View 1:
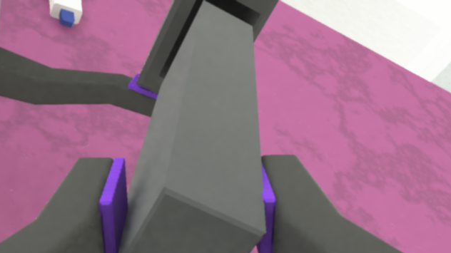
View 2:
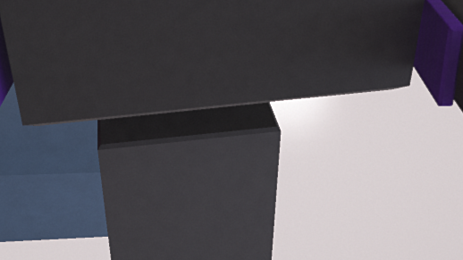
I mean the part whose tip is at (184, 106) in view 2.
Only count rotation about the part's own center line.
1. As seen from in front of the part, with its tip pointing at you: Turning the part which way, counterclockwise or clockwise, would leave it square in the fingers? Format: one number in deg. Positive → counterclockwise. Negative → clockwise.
-27
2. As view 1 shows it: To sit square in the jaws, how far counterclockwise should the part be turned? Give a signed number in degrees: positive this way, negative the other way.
27
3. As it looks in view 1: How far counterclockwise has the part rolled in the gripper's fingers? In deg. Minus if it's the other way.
-27
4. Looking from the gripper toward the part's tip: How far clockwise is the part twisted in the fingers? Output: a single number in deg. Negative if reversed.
27
